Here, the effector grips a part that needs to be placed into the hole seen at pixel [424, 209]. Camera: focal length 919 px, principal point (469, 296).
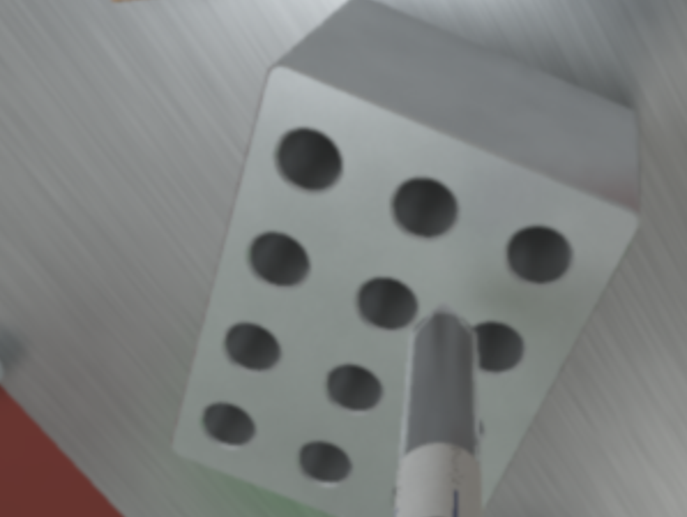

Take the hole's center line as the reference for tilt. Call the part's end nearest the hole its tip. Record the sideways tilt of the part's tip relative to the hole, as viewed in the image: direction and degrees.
Left, 9°
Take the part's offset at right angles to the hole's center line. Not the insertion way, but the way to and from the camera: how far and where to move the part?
12.3 mm closer to the camera
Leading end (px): (444, 309)
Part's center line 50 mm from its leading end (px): (440, 456)
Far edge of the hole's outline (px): (414, 236)
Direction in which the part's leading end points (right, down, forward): [-0.01, -0.52, 0.85]
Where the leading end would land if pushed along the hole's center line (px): (457, 271)
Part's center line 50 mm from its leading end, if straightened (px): (395, 452)
